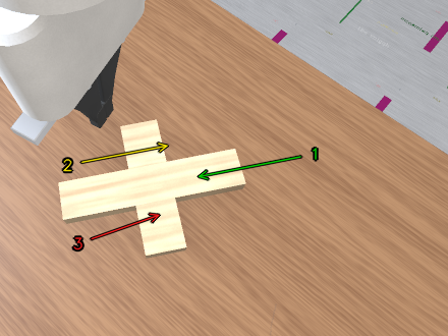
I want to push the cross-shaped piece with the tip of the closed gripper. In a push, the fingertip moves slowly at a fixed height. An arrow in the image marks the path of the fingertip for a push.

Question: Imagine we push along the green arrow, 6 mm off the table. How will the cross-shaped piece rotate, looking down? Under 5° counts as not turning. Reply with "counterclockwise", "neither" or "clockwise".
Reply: neither
